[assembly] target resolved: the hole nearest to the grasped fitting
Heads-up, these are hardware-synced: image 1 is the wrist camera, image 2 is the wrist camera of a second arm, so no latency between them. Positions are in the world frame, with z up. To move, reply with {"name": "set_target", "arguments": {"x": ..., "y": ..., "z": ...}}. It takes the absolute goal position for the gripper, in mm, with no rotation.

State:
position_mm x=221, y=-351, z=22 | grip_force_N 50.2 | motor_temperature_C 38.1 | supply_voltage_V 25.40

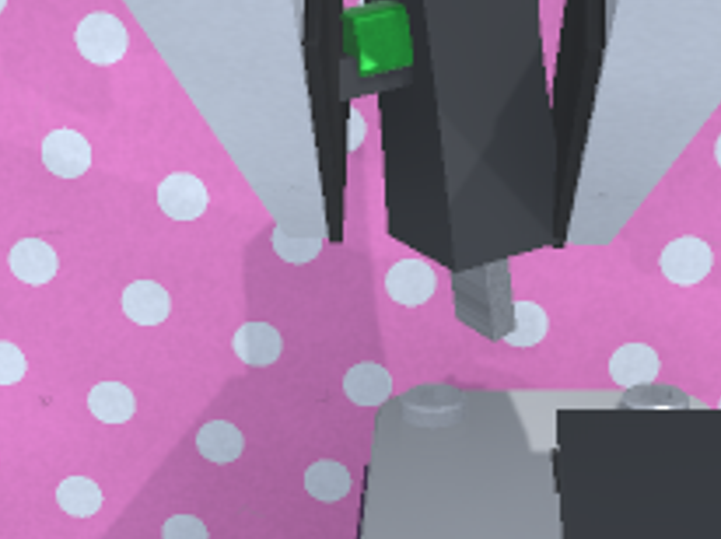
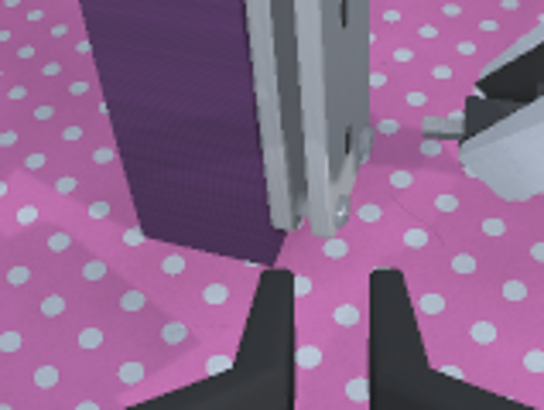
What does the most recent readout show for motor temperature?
38.1 C
